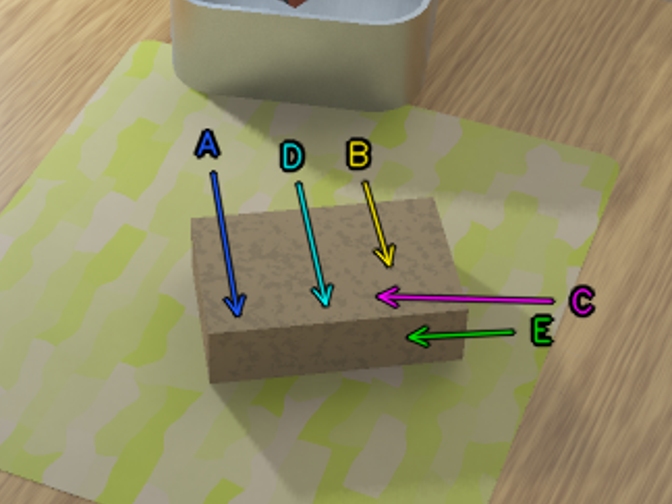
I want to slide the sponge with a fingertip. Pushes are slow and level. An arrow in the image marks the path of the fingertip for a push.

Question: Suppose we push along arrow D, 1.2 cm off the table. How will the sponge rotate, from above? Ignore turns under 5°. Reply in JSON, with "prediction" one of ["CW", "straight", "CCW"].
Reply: {"prediction": "straight"}
